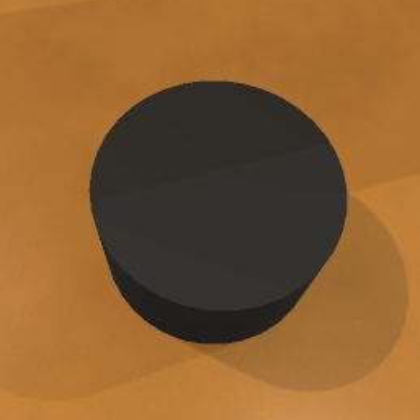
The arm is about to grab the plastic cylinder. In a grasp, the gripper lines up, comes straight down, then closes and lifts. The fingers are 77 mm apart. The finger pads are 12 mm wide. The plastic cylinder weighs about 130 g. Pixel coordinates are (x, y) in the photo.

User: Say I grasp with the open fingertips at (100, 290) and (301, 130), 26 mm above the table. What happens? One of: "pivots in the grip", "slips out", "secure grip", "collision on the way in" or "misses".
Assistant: secure grip
